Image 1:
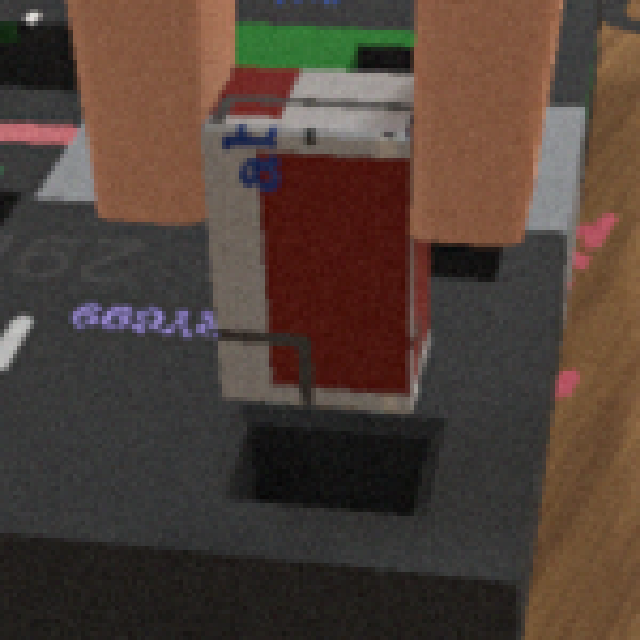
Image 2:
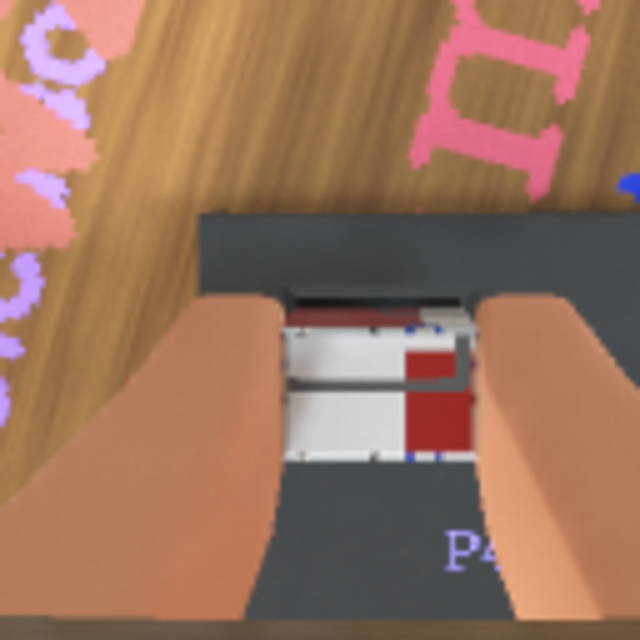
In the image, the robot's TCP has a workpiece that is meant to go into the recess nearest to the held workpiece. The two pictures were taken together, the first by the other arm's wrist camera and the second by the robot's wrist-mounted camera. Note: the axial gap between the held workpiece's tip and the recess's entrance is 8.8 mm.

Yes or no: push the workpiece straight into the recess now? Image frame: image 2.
Yes. It's lined up and straight, so push it straight in.
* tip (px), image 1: [327, 372]
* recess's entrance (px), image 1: [327, 457]
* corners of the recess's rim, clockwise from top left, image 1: [249, 411], [430, 426], [412, 506], [220, 489]
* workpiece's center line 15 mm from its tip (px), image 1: [321, 212]
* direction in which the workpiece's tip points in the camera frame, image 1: [0.03, 0.82, 0.57]
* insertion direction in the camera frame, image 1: [0.03, 0.82, 0.57]
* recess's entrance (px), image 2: [381, 357]
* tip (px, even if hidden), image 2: [378, 365]
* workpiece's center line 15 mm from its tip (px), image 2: [379, 382]
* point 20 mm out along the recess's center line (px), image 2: [382, 378]
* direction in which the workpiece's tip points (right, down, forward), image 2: [-0.01, 0.05, 1.00]
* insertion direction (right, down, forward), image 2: [0.00, 0.04, 1.00]
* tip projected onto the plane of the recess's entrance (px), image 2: [378, 356]
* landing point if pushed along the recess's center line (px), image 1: [331, 457]

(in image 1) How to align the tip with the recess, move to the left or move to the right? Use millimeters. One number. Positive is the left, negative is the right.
0
